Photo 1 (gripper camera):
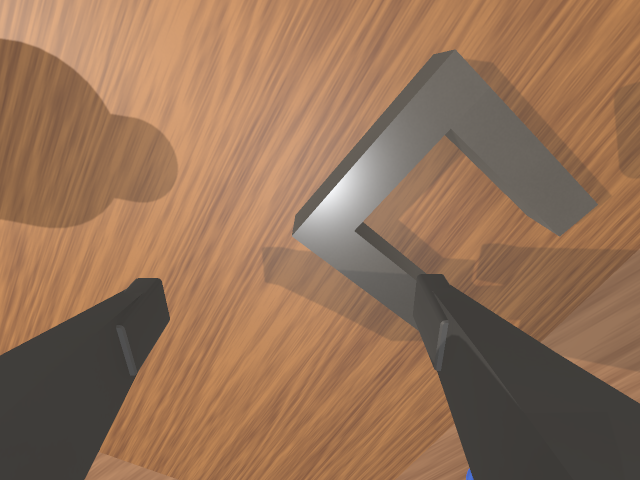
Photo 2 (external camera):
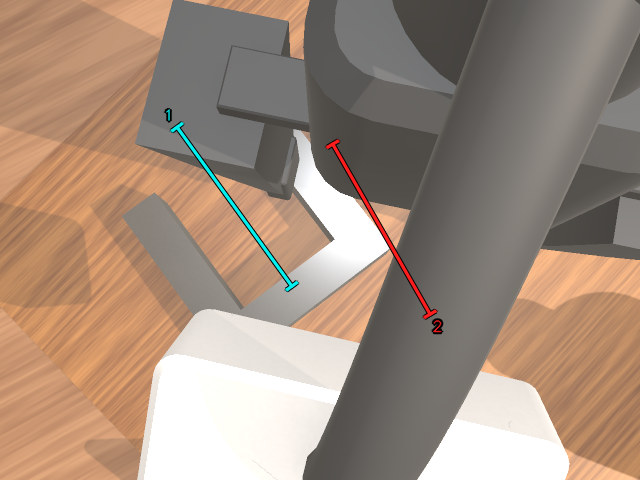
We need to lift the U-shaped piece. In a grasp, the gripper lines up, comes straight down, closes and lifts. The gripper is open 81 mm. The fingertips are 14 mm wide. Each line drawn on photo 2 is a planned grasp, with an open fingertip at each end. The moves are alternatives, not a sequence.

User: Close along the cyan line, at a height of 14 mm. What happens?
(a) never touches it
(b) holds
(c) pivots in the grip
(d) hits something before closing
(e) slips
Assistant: d

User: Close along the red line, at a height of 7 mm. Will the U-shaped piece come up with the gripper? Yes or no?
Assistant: No
